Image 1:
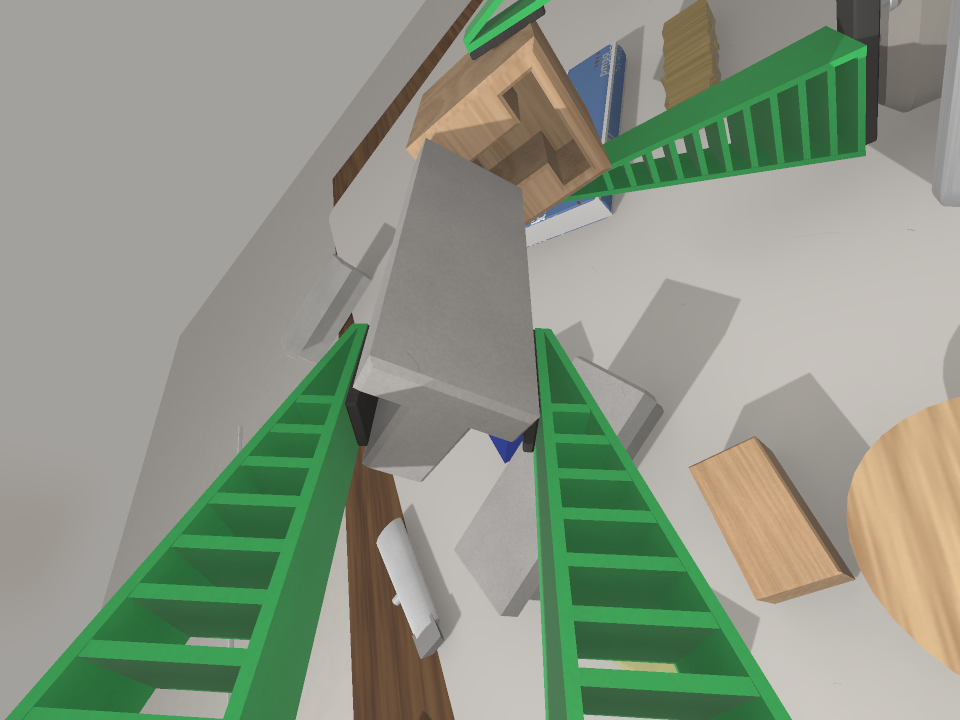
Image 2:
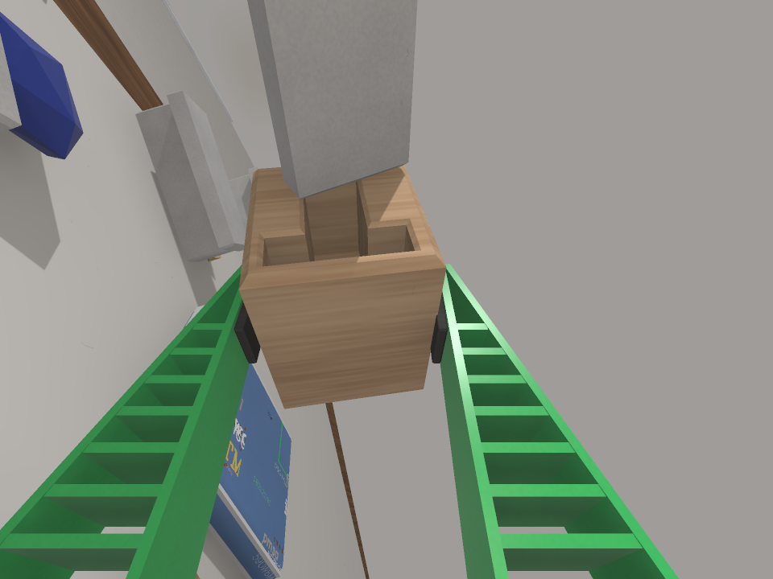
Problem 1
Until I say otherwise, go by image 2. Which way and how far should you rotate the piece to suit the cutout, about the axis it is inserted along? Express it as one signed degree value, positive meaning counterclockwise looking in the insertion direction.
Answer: -24°
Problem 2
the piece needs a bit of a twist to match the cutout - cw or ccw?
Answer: cw
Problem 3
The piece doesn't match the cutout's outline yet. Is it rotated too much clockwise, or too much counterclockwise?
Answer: It's rotated too much counterclockwise.
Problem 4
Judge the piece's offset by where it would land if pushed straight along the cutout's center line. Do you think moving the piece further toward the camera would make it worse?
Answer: No
